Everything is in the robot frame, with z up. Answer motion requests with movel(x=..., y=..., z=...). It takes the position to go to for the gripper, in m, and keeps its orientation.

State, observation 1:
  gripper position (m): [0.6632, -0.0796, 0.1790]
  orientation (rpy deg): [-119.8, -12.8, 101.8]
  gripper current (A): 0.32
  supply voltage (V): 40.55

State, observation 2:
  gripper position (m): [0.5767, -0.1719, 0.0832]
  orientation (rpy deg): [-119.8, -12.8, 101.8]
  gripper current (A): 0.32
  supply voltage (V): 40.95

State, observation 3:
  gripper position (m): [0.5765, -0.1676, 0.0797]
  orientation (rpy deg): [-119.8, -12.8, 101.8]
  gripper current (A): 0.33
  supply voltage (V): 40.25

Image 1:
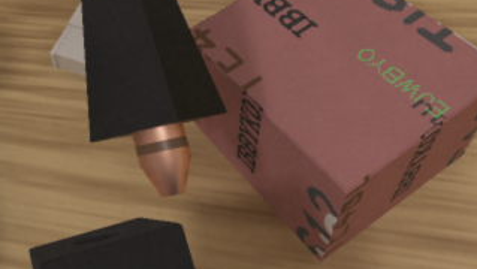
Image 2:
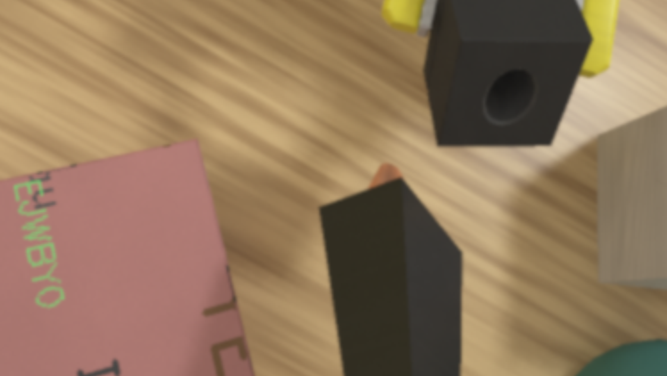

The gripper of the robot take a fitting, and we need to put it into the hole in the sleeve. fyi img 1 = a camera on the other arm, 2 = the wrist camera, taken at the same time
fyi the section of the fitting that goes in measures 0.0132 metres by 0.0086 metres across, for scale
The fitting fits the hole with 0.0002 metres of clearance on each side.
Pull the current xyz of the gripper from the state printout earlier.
[0.5765, -0.1676, 0.0797]
